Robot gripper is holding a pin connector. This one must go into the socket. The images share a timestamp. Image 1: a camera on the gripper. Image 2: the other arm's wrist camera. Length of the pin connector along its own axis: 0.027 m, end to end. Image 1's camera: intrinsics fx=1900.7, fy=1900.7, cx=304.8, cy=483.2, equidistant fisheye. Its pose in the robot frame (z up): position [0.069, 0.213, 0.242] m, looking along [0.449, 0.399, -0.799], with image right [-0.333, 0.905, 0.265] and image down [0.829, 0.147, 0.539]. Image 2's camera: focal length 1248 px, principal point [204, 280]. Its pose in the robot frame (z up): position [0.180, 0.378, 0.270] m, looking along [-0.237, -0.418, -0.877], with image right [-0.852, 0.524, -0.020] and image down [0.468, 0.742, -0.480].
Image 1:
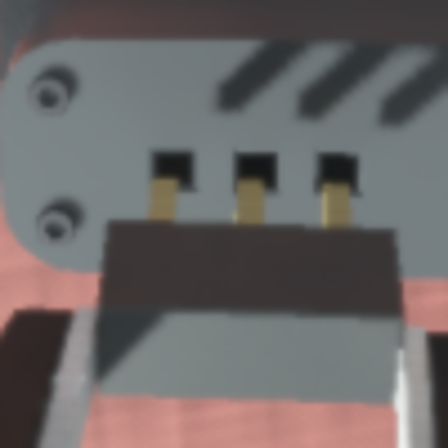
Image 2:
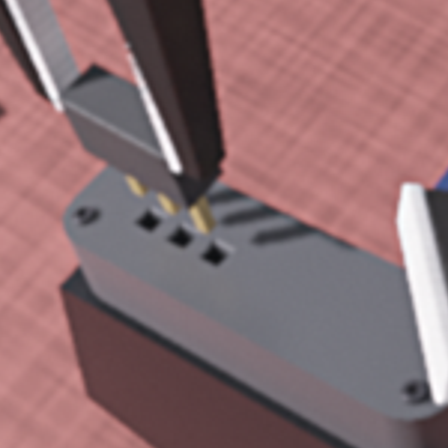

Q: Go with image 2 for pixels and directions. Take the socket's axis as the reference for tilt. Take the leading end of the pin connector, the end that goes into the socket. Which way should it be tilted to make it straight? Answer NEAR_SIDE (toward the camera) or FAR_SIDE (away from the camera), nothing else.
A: NEAR_SIDE
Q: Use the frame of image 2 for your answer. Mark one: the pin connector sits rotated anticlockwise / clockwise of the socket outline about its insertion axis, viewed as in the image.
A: clockwise
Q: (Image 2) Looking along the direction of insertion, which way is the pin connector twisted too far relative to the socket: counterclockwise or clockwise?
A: clockwise
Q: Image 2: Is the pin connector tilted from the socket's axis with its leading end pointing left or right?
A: right
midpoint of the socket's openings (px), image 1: [257, 171]
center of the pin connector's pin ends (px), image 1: [249, 192]
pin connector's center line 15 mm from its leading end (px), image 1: [249, 278]
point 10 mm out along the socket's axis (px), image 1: [253, 216]
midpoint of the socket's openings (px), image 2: [182, 236]
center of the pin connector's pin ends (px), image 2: [174, 207]
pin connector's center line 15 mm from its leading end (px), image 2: [149, 154]
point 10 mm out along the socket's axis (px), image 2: [168, 198]
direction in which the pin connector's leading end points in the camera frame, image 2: [0.26, 0.54, 0.80]
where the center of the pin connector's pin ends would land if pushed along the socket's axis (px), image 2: [183, 232]
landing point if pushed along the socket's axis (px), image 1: [252, 164]
